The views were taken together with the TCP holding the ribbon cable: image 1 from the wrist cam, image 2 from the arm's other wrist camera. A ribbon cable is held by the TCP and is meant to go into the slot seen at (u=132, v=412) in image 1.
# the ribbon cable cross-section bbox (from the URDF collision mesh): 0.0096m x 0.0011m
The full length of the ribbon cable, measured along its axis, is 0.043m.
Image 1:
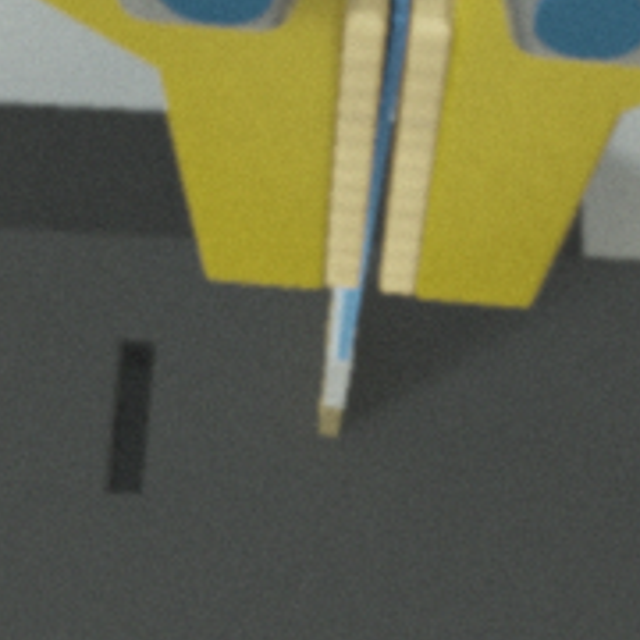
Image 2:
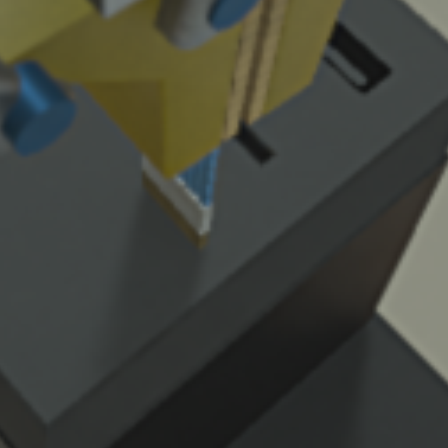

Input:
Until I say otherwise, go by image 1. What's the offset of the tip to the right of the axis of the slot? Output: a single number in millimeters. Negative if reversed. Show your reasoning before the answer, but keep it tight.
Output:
Tip at (334, 366), slot at (132, 412)
Gap along the axis ≈ 0.2 mm
Pushed straight in, it lands at (334, 367)
Its miss has a component of 200.8 px to the right
Scale that way ≈ 16.06 px/mm
Offset = 200.8 / 16.06 = 12.5 mm
Answer: 12.5

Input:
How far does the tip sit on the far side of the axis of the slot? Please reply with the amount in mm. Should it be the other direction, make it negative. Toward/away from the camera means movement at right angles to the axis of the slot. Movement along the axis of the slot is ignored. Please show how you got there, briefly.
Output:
Image 1: tip at (334, 366), slot at (132, 412)
Image 2: tip at (174, 214), slot at (235, 127)
Let g be the gap along the axis, d the offset away from image 1's camera, and s the offset to the right in image 1
s ≈ 12.5 mm
In image 1 it looks 1.8 mm out along the axis: 0.44 g + 0.89 d - 0.09 s = 1.8
In image 2 it looks -10.3 mm out along the axis: 0.51 g - 0.49 d - 0.71 s = -10.3
Solving: g = 0.2 mm, d = 3.2 mm
Answer: 3.2

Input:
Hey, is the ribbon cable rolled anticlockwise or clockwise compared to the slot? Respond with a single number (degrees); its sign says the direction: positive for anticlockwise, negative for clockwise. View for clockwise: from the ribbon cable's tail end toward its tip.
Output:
-3

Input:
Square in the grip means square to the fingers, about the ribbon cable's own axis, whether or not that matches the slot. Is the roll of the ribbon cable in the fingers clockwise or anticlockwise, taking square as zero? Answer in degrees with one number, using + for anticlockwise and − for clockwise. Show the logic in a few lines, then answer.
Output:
Across its tip, its midline runs from (325, 365) to (342, 367)
Square in the fingers, that would run from (325, 365) to (342, 367)
So it's rolled about 0°
Answer: 0
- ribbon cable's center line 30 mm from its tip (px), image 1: (380, 101)
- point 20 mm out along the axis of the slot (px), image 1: (120, 250)
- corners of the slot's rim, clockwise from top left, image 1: (123, 336), (155, 338), (142, 490), (109, 489)
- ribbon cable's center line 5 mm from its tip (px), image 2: (175, 194)
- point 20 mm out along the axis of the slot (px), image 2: (255, 25)
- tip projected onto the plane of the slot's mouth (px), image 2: (174, 215)
